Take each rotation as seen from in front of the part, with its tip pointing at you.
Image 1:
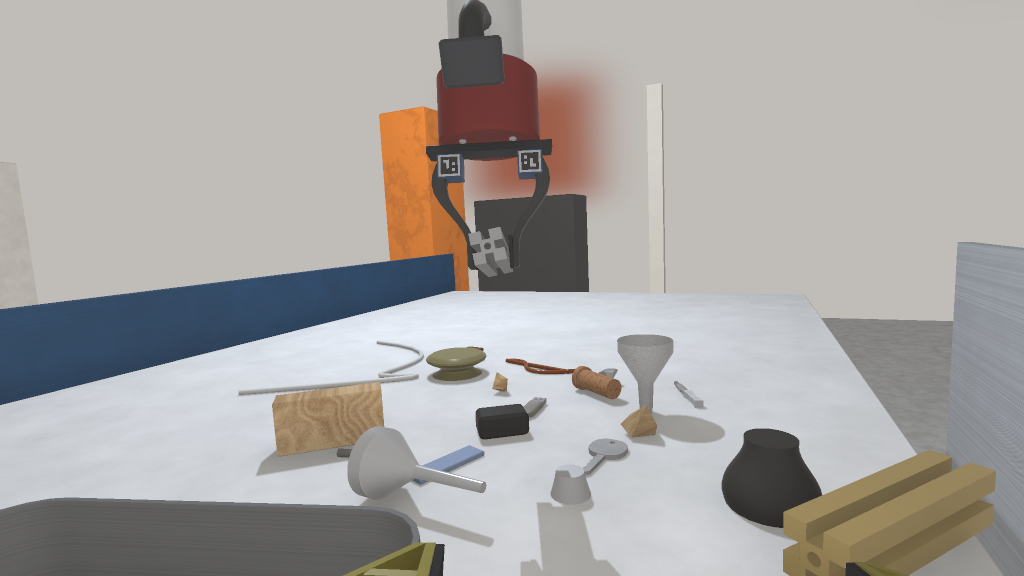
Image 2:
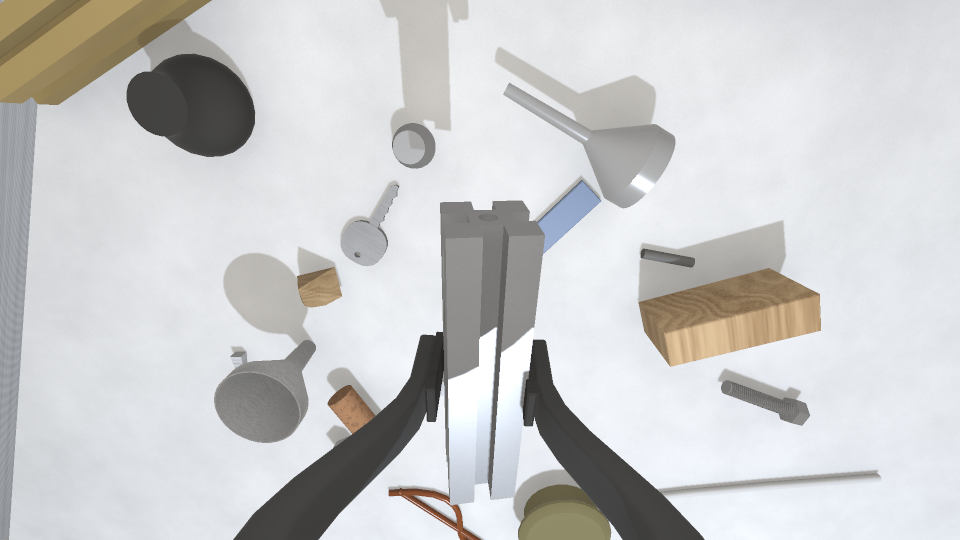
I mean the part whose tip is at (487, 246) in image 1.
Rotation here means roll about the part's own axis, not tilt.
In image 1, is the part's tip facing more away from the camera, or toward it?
toward
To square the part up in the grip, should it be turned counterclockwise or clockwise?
clockwise
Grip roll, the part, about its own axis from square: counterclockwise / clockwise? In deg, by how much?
counterclockwise, 10°
